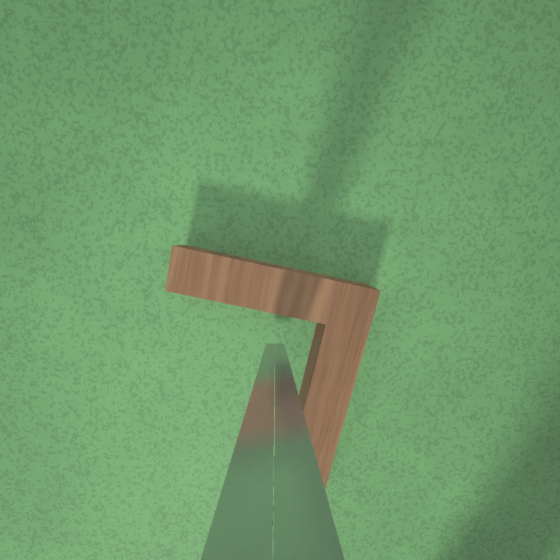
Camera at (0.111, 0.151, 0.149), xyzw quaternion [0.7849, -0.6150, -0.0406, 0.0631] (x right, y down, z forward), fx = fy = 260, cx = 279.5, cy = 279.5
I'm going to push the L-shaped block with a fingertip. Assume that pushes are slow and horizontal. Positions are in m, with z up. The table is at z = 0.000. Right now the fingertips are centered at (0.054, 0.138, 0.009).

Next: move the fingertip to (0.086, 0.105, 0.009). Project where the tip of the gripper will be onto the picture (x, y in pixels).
(346, 305)

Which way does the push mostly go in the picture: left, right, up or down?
right

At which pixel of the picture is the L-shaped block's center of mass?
(297, 351)

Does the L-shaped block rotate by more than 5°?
Yes.
